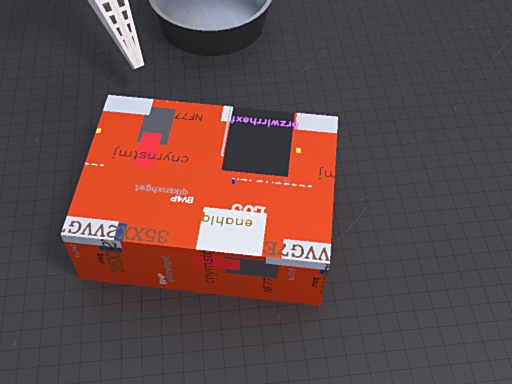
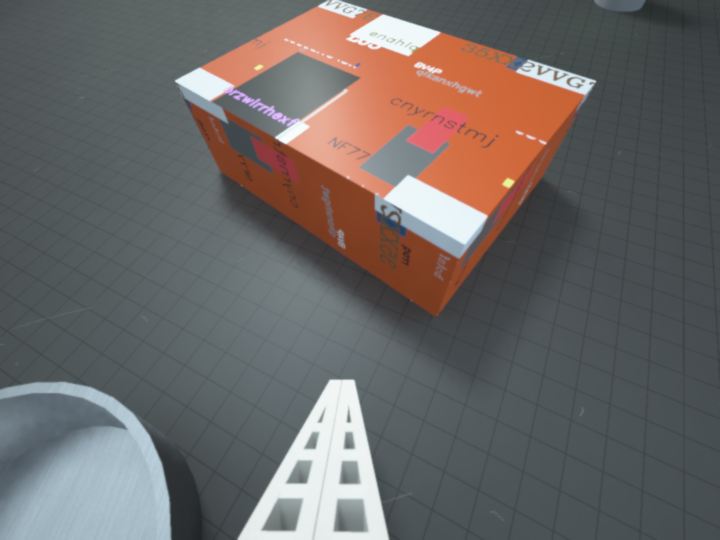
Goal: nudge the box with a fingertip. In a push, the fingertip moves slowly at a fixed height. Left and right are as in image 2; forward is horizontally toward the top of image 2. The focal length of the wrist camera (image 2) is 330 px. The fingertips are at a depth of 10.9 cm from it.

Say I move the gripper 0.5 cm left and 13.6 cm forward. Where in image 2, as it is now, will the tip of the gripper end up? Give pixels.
[340, 132]

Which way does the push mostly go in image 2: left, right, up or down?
up

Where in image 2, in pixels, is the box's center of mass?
[376, 133]

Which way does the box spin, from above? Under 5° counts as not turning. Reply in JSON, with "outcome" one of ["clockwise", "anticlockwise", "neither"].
{"outcome": "clockwise"}

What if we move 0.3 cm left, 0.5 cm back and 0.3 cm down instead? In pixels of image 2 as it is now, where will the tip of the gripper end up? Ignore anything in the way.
[334, 406]

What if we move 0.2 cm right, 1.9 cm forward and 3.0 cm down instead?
[354, 360]
